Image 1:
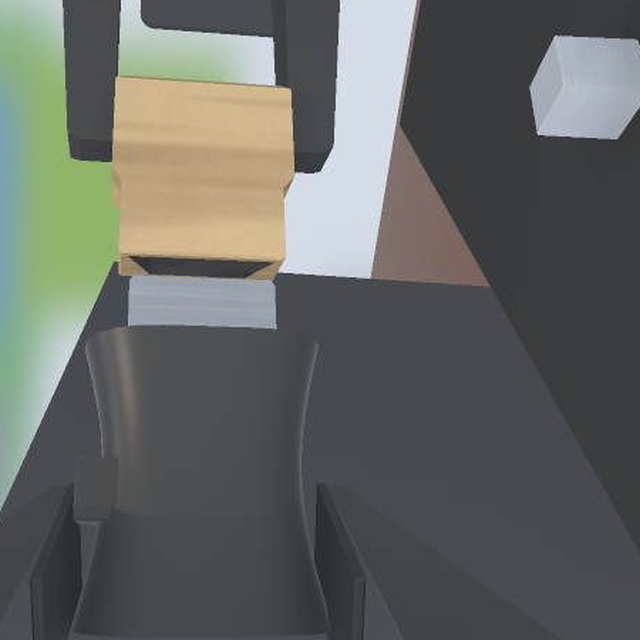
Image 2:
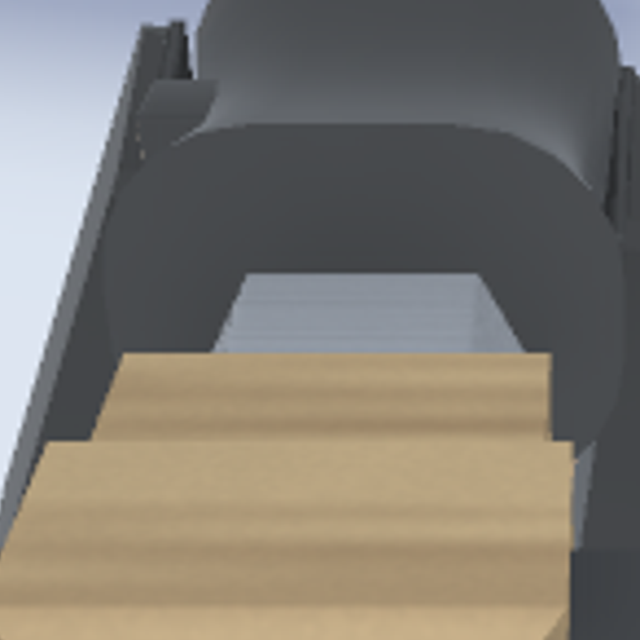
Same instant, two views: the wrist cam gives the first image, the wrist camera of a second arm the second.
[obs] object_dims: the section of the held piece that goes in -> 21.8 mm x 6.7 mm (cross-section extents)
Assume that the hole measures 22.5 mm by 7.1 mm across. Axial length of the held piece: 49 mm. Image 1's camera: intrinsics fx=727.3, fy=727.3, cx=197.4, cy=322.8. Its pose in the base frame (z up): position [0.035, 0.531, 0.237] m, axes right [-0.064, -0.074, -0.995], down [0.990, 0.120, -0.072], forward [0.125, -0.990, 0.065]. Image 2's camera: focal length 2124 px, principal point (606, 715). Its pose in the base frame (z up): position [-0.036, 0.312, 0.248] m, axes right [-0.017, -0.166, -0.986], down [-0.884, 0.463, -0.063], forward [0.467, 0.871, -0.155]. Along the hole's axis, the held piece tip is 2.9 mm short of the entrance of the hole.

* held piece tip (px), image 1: (200, 285)
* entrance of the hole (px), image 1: (199, 268)
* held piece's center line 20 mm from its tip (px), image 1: (200, 414)
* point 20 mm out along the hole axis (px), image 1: (199, 394)
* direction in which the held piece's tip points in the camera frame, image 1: [0.00, -0.95, 0.31]
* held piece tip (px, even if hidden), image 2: (349, 400)
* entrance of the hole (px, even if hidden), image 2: (343, 423)
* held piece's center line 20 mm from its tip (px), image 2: (378, 260)
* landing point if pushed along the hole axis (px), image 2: (345, 424)
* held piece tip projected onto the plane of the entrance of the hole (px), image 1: (200, 267)
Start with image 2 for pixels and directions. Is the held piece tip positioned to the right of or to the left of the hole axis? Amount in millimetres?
0 mm
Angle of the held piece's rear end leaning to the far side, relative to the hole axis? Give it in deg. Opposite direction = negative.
0
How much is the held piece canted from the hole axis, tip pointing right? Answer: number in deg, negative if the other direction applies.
0
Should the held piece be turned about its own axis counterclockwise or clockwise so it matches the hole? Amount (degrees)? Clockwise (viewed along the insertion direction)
0°
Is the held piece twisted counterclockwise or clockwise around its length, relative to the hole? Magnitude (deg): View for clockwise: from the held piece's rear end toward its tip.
0°
